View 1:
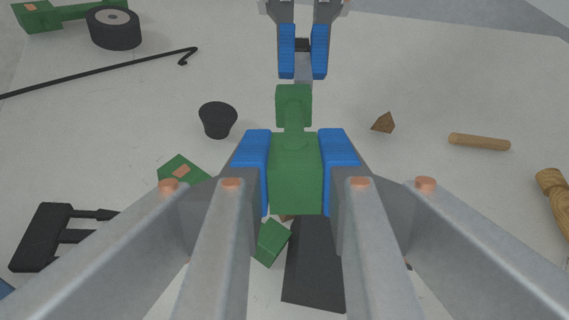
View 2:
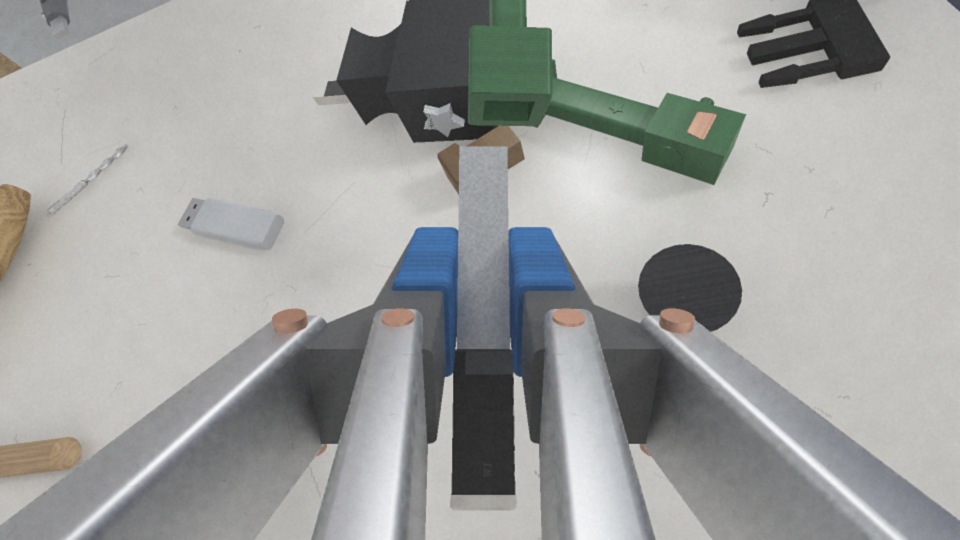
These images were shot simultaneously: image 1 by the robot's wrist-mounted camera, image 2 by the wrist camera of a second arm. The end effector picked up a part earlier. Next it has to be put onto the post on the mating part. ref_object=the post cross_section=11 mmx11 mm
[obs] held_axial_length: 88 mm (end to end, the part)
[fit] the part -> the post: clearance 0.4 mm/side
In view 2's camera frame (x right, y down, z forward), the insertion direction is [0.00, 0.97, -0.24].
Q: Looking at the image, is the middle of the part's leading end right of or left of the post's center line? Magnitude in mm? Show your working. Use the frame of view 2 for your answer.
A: Leading end at (507, 111), post at (483, 158)
Gap along the axis ≈ 13.1 mm
Pushed straight on, it lands at (508, 159)
Its miss has a component of 24.8 px right
Scale that way ≈ 4.15 px/mm
Offset = 24.8 / 4.15 = 6.0 mm
Answer: Right, 6.0 mm

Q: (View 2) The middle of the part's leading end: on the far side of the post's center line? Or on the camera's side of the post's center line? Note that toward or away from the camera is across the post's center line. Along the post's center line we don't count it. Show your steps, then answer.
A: View 2: leading end at (507, 111), post at (483, 158)
View 1: leading end at (293, 100), post at (303, 88)
Let g be the gap along the axis, d the offset away from view 2's camera, and s the offset to the right in view 2
s ≈ 6.0 mm
In view 2 it looks 11.3 mm out along the axis: 0.89 g - 0.46 d + 0.01 s = 11.3
In view 1 it looks 6.0 mm out along the axis: 0.45 g + 0.89 d - 0.13 s = 6.0
Solving: g = 13.1 mm, d = 1.0 mm
Answer: Far side

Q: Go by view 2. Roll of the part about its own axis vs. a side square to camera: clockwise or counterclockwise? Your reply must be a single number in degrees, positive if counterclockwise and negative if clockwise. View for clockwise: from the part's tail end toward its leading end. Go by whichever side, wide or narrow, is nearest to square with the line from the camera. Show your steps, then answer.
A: Across its leading end, its midline runs from (468, 110) to (546, 112)
Square to the camera, that would run from (468, 112) to (546, 110)
So it's rolled about 5° counterclockwise
Answer: +5

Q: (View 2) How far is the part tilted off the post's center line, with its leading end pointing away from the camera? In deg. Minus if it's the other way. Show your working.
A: Leading end at (507, 111)
20 mm back along its center line: (507, 34)
If it were straight, that would be at (506, 42)
The difference has a component of 8.9 px towards the camera
At about 2.77 px/mm, that's 8.9 / 2.77 = 3.2 mm
Its tail end leans asin(3.2 / 20) = 9° that way, so its leading end points away from the camera
Answer: +9

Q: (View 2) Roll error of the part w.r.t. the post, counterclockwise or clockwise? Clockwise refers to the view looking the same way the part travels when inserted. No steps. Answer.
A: Counterclockwise

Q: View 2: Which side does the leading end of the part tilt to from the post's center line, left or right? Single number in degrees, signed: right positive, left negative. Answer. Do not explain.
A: 0
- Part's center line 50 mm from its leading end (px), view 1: (294, 140)
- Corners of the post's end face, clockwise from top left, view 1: (294, 80), (313, 80), (311, 97), (293, 96)
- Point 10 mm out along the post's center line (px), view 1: (303, 96)
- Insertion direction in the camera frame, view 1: [0.01, -0.66, 0.76]
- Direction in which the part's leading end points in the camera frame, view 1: [0.01, -0.53, 0.85]
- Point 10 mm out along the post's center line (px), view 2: (483, 120)
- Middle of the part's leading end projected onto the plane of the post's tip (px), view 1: (293, 89)
